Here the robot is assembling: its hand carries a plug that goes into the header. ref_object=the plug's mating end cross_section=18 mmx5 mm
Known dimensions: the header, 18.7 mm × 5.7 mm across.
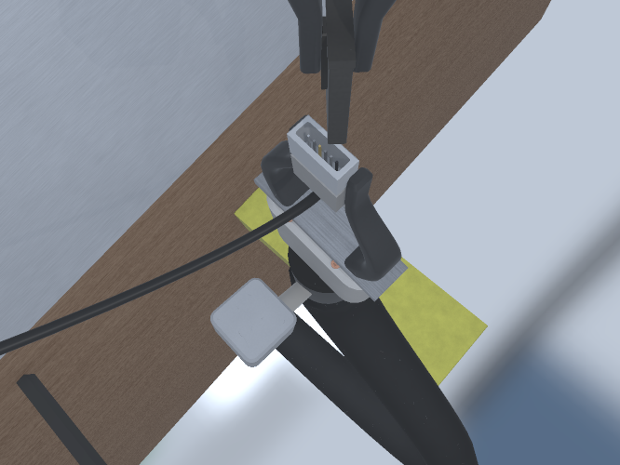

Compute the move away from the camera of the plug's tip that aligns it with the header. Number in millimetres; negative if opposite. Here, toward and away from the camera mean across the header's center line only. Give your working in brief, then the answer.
Leading end at (335, 116), header at (322, 146)
Gap along the axis ≈ 15.2 mm
Pushed straight in, it lands at (334, 143)
Its miss has a component of 2.4 px further from the camera
Scale that way ≈ 2.98 px/mm
Offset = 2.4 / 2.98 = 0.8 mm
Answer: -0.8
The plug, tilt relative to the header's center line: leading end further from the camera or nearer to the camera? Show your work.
If it were straight, the plug would be seen about 31° from end-on
It's seen about 38° from end-on
Its back end leans 38 - 31 = 7° further from the camera, so its leading end points nearer to the camera
Answer: Nearer
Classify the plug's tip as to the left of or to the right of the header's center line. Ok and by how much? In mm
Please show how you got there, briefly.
Leading end at (335, 116), header at (322, 146)
Gap along the axis ≈ 15.2 mm
Pushed straight in, it lands at (334, 143)
Its miss has a component of 12.4 px to the right
Scale that way ≈ 3.29 px/mm
Offset = 12.4 / 3.29 = 3.8 mm
Answer: Right, 3.8 mm
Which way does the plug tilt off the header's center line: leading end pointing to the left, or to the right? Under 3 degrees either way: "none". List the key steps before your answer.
Leading end at (335, 116)
20 mm back along its center line: (338, 59)
If it were straight, that would be at (337, 68)
The difference has a component of 0.8 px to the right
At about 4.45 px/mm, that's 0.8 / 4.45 = 0.2 mm
Its back end leans asin(0.2 / 20) = 1° that way, so its leading end points to the left
Answer: none
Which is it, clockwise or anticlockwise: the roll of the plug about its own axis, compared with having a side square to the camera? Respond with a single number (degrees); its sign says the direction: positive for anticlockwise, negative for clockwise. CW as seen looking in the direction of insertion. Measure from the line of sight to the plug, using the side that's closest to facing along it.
4
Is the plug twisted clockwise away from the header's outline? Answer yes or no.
Yes
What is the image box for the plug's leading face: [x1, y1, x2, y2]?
[325, 89, 346, 145]
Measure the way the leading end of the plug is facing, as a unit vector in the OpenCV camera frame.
[0.04, 0.35, 0.93]
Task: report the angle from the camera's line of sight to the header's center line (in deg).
28 degrees
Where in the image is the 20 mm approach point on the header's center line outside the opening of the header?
(321, 109)
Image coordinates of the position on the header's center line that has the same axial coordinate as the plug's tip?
(321, 119)
